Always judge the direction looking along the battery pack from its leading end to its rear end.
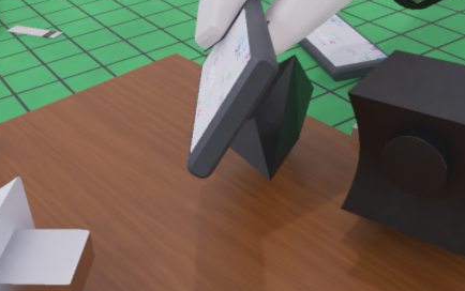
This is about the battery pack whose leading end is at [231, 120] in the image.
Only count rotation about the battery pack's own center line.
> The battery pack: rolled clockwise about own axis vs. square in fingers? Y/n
no
